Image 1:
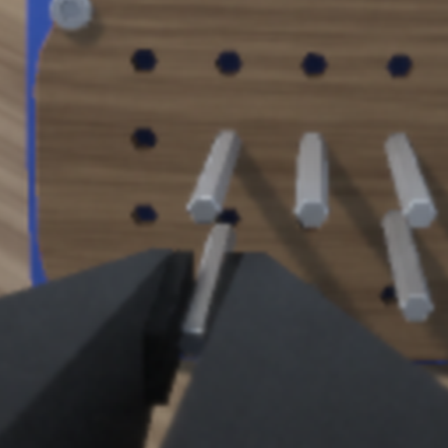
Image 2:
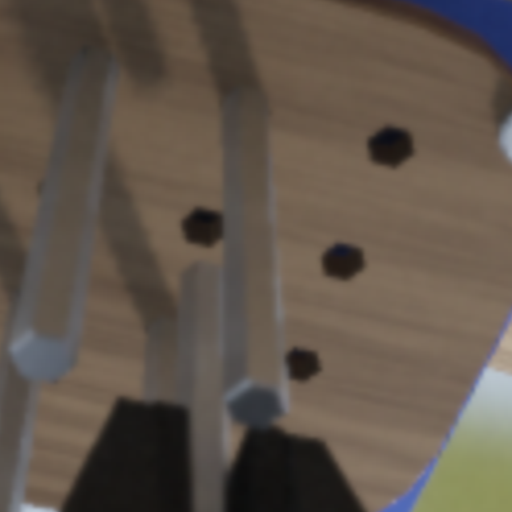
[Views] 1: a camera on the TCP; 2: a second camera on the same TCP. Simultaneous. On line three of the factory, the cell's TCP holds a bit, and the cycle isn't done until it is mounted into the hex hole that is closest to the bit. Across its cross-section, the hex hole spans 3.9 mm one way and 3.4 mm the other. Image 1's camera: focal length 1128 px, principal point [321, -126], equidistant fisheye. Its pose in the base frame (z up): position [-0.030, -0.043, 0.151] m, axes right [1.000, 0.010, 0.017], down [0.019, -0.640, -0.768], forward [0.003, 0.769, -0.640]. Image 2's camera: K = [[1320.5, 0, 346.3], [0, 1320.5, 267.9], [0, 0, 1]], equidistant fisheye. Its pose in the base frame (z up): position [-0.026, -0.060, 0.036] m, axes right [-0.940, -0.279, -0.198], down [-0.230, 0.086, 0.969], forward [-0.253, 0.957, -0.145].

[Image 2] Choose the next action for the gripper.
It's lined up and straight, so slide it straight in.
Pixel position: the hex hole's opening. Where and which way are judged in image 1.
[227, 219]
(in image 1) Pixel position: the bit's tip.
[223, 234]
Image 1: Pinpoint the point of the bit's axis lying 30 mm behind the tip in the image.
[200, 317]
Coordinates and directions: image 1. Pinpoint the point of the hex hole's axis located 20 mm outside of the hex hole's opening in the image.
[214, 266]
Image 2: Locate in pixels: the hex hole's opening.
[203, 227]
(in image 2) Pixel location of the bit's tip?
[203, 277]
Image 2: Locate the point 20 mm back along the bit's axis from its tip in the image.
[201, 468]
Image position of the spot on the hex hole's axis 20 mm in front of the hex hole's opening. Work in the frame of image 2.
[201, 396]
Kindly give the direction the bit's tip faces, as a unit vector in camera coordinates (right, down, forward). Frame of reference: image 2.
[-0.08, -0.57, 0.82]
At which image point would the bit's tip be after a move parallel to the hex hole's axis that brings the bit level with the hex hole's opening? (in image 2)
[204, 226]
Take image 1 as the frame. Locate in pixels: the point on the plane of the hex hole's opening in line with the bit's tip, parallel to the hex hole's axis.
[227, 219]
